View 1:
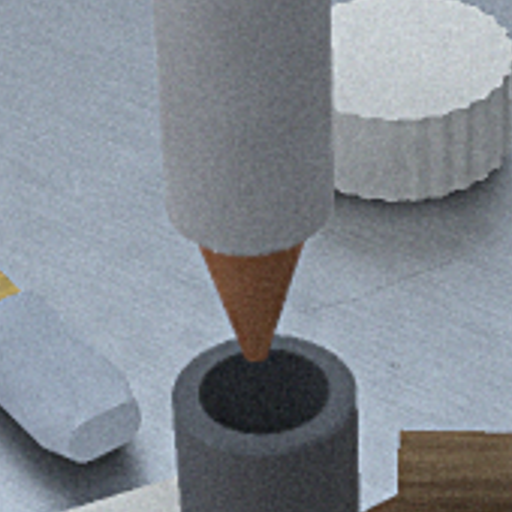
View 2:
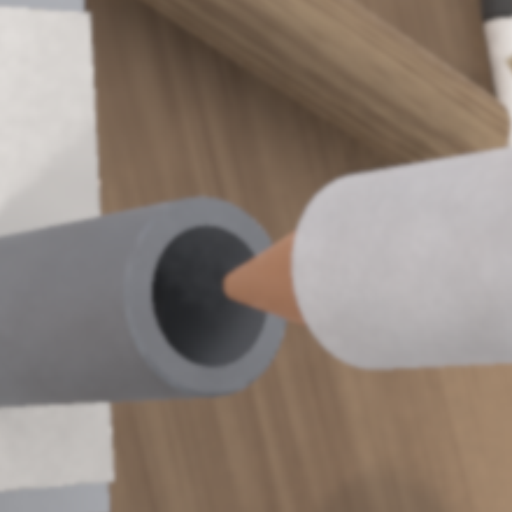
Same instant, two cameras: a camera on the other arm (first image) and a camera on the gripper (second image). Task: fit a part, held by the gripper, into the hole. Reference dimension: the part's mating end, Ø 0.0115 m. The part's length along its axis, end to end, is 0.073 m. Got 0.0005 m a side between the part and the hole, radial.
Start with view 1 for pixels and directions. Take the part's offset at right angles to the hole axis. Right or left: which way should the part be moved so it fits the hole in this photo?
right
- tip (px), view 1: (255, 353)
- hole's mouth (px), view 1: (264, 390)
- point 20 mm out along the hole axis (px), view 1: (255, 223)
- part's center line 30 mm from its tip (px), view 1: (245, 92)
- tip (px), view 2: (234, 286)
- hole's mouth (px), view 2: (210, 295)
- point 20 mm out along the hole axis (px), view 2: (353, 277)
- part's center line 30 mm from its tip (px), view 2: (474, 259)
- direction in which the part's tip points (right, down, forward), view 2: [-0.53, 0.16, 0.83]
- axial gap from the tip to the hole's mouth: 4.4 mm
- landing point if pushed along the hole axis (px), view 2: (206, 289)
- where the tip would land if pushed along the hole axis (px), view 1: (257, 388)
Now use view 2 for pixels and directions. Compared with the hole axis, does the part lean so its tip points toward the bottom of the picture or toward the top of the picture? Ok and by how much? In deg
up, 1 degree
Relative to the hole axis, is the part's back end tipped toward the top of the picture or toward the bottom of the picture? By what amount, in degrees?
down, 1 degree
